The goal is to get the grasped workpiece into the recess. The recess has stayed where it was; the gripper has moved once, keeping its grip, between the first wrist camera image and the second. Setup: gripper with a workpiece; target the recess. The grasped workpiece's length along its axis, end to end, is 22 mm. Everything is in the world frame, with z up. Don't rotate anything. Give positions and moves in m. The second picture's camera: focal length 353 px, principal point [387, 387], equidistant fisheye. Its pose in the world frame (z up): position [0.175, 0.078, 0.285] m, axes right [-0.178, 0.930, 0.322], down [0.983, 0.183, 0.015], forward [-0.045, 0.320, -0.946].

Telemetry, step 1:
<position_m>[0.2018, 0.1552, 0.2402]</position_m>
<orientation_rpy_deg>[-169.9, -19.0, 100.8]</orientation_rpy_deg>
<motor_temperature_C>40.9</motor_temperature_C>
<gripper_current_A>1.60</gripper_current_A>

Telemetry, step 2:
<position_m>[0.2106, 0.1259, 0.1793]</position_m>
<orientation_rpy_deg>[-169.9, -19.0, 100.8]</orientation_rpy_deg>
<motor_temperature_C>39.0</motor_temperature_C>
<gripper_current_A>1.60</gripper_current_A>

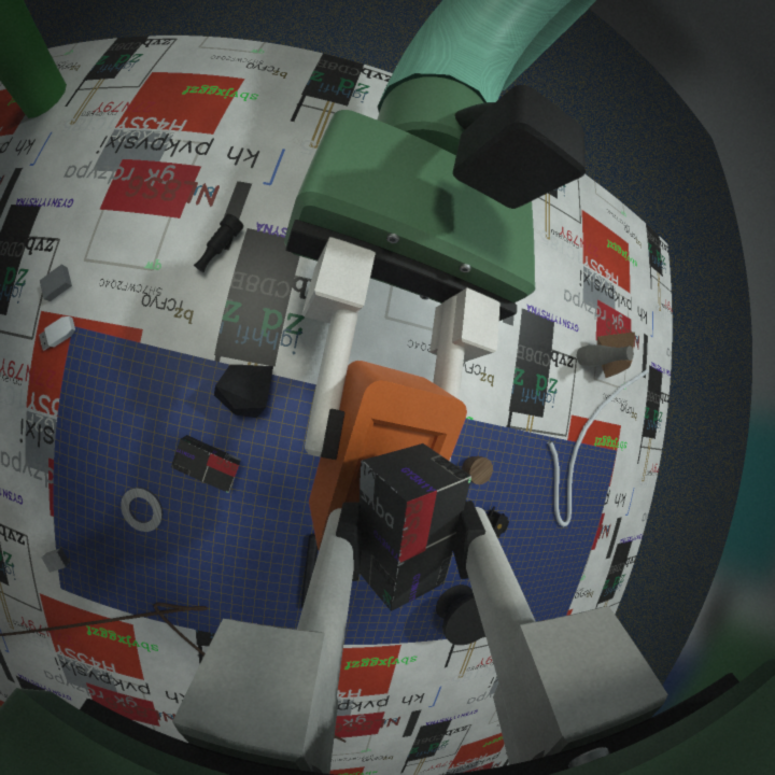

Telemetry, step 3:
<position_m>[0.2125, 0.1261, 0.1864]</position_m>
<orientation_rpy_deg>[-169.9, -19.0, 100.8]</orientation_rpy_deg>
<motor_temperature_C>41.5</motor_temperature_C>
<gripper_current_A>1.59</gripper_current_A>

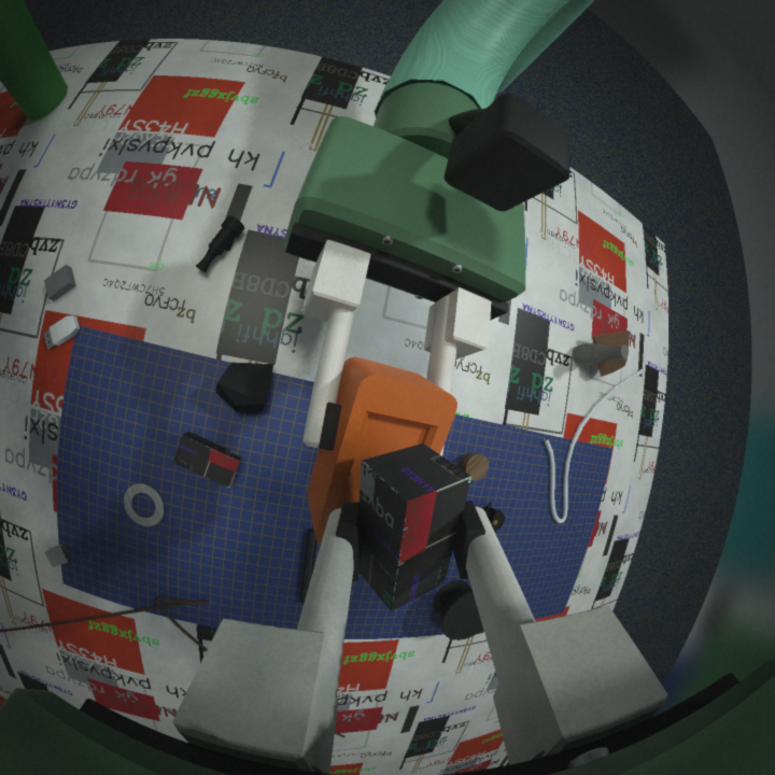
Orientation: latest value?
[-169.9, -19.0, 100.8]
